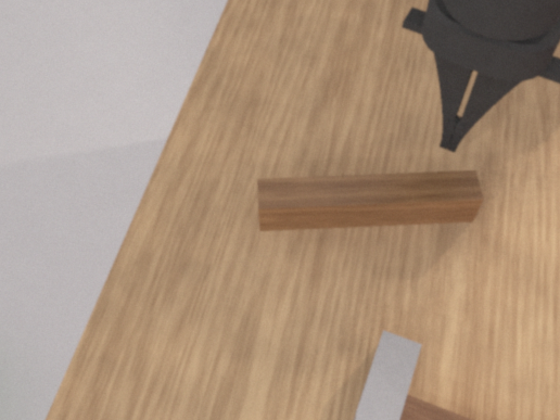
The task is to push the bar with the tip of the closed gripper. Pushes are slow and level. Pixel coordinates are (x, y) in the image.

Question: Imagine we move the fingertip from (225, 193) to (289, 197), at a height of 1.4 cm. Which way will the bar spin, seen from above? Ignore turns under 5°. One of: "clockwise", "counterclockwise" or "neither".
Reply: neither
